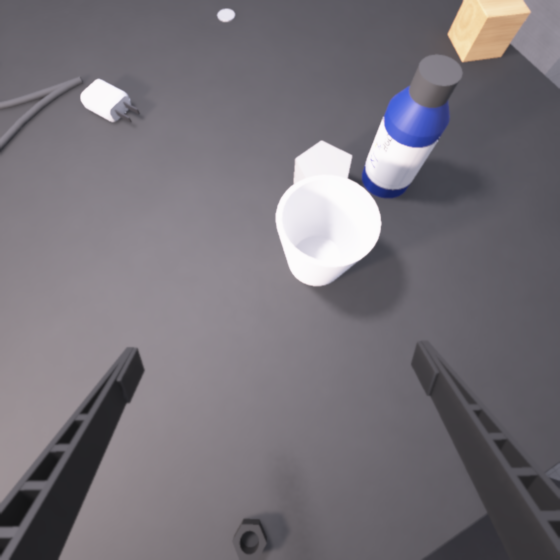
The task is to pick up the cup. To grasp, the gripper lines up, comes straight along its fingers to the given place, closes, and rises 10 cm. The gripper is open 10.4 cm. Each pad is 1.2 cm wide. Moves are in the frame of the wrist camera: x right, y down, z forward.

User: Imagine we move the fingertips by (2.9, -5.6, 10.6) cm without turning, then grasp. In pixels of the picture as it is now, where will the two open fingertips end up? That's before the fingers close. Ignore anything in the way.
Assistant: (247, 243) and (391, 240)

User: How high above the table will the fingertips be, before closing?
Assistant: 5.3 cm

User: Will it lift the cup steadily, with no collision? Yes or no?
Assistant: Yes

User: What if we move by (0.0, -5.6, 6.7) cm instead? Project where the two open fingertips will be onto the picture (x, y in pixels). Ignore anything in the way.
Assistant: (191, 235) and (365, 232)

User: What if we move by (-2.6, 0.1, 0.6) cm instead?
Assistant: (85, 356) and (343, 350)

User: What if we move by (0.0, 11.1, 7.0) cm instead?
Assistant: (192, 513) and (364, 508)

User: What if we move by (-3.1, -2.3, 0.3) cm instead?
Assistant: (65, 297) and (331, 291)

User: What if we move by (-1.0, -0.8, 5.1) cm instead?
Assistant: (164, 320) and (355, 316)

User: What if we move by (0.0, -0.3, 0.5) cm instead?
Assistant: (147, 347) and (407, 341)

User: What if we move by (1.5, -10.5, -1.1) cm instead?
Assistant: (172, 62) and (469, 59)
